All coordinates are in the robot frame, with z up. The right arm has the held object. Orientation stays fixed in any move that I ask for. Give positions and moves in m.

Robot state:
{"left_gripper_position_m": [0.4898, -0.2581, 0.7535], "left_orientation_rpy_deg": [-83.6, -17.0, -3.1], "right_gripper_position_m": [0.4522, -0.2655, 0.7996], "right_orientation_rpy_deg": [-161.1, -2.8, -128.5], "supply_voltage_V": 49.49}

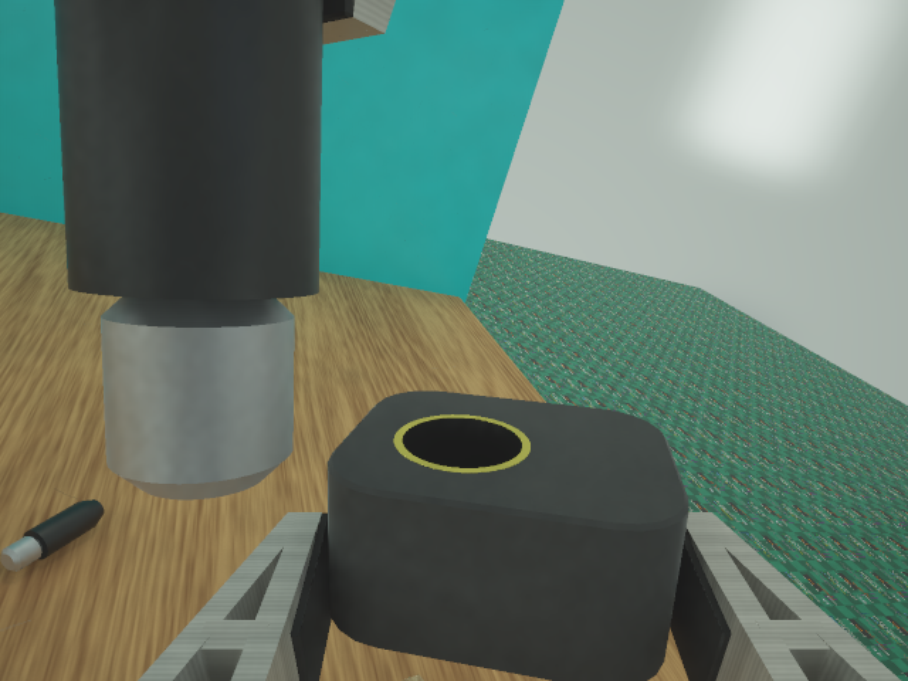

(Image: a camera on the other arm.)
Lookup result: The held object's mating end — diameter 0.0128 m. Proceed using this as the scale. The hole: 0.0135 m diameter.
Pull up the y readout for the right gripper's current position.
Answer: -0.2655 m
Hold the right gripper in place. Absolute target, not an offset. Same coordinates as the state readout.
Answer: [0.4522, -0.2655, 0.7996]
